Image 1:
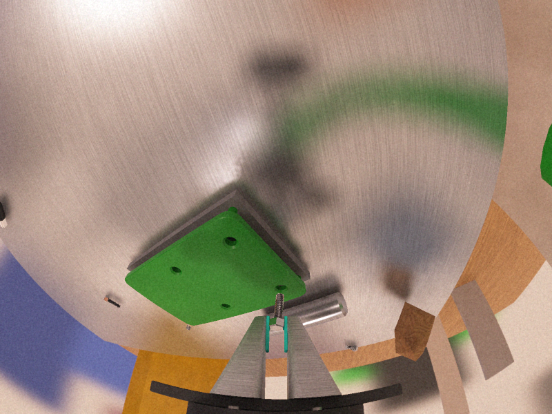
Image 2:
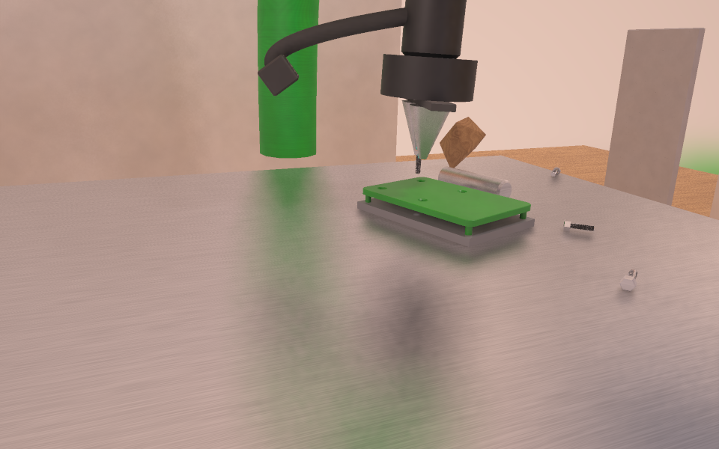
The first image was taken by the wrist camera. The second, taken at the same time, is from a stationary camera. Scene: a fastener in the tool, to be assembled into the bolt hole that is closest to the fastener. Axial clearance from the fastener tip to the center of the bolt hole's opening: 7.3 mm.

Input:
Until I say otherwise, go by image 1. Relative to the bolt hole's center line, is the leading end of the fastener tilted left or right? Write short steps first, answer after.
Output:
Leading end at (280, 295)
20 mm back along its center line: (276, 325)
If it were straight, that would be at (280, 325)
The difference has a component of 3.4 px left
At about 1.87 px/mm, that's 3.4 / 1.87 = 1.8 mm
Its rear end leans asin(1.8 / 20) = 5° that way, so its leading end points right
So: right
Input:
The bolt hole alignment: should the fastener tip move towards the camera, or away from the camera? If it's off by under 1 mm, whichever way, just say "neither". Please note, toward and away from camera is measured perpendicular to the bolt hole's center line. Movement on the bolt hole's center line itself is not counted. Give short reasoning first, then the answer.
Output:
Image 1: leading end at (280, 295), bolt hole at (281, 288)
Image 2: leading end at (417, 173), bolt hole at (421, 180)
Let g be the gap along the axis, d the offset away from image 1's camera, and s the offset to the right in image 1
s ≈ -0.5 mm
In image 1 it looks 3.9 mm out along the axis: 0.83 g + 0.57 d = 3.9
In image 2 it looks -3.4 mm across the axis (right is positive): 0.97 d - 0.24 s = -3.4
Solving: g = 7.2 mm, d = -3.6 mm
So: away
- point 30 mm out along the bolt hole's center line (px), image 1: (281, 332)
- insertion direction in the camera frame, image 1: [0.02, -0.58, 0.81]
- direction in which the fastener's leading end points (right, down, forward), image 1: [0.11, -0.58, 0.81]
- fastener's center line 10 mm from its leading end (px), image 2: (418, 162)
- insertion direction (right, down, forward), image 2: [-0.02, 0.95, 0.30]
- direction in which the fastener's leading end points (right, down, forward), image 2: [-0.02, 0.92, 0.39]
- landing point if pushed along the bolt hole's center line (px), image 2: (417, 180)
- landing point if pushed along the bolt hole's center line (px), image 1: (280, 285)
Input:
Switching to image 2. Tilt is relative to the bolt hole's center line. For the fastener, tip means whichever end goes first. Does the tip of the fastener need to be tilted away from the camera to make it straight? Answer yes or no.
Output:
no
